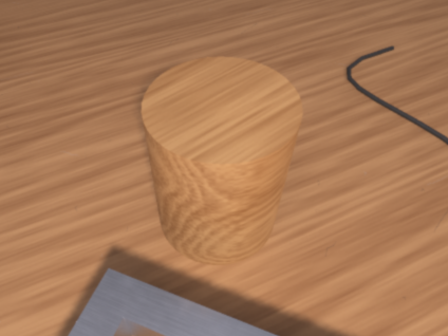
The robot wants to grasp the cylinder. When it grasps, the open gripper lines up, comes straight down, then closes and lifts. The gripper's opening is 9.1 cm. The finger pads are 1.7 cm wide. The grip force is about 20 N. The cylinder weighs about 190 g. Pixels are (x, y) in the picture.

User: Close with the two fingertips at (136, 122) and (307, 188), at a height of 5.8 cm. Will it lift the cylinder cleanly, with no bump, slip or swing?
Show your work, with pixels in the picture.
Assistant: Way in: clear.
The fingers overlap it by 2.6 cm from their tips.
Width at the pads: 6.8 cm
Once gripped, the pads press on it head-on.
Weight: about 190 g
Center of mass: (218, 167), 0.5 cm horizontally from the middle of where it's gripped
The pads can hold that.
Answer: Yes
